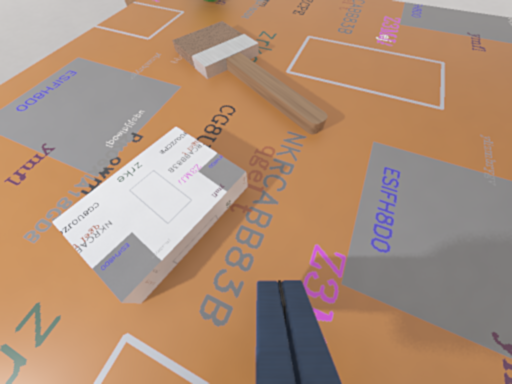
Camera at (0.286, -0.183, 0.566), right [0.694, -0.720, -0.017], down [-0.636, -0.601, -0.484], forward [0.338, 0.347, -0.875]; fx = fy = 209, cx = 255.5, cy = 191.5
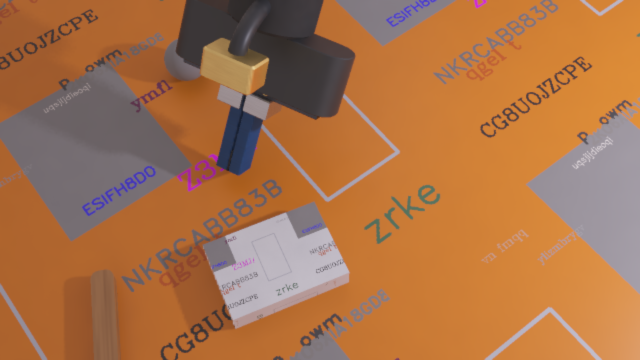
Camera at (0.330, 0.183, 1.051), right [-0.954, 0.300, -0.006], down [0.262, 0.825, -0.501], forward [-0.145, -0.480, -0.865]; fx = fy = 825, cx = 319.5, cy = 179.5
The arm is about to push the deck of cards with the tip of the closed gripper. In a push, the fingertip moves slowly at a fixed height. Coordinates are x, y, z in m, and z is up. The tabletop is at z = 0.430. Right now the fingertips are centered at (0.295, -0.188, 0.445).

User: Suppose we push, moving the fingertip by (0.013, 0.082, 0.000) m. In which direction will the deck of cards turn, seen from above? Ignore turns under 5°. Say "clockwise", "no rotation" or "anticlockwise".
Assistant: anticlockwise

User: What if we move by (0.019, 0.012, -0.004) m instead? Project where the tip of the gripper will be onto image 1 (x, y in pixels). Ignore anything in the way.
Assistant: (284, 257)

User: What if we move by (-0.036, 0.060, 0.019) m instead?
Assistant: (135, 260)

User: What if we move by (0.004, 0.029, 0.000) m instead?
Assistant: (244, 254)

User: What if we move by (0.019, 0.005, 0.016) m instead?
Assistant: (300, 260)

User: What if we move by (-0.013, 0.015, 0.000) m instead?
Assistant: (240, 297)

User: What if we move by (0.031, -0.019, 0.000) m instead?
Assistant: (344, 280)

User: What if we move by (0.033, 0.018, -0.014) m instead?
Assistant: (290, 238)
